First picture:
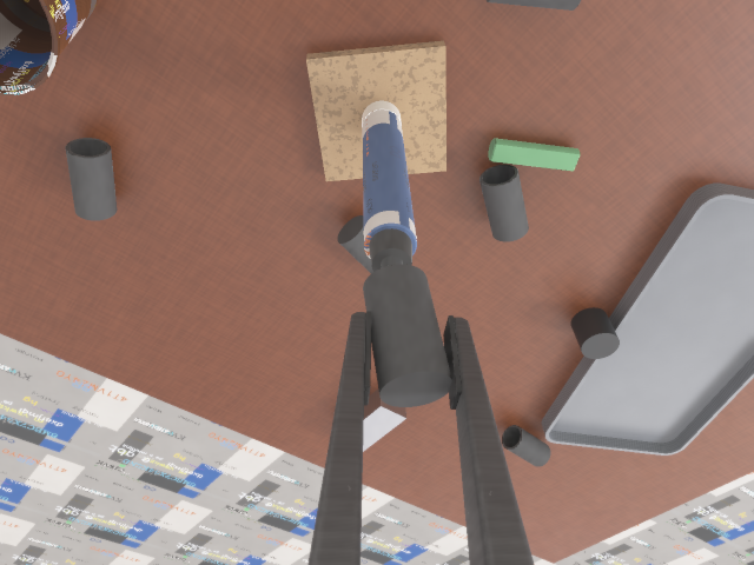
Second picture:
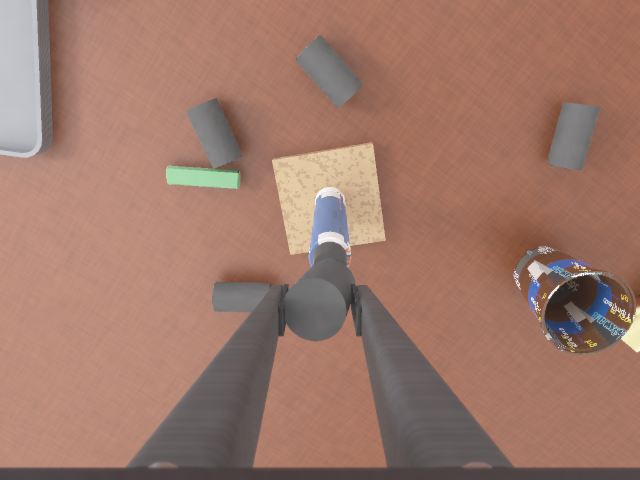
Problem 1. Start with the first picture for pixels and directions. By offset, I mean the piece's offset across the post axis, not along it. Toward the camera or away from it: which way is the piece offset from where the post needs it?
Toward
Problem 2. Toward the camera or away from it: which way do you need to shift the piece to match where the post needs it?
Away
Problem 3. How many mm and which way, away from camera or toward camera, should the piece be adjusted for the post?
2.4 mm away from the camera.
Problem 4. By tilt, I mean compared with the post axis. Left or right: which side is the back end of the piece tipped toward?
Right
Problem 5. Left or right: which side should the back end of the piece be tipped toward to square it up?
Left
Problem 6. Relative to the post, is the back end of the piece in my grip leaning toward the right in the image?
Yes
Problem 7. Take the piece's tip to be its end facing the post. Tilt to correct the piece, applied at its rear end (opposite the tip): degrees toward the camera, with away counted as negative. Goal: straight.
12°
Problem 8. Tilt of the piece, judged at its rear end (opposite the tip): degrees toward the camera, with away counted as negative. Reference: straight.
-12°
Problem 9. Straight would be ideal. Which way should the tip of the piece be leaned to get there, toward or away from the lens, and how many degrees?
Away from the lens, 12°
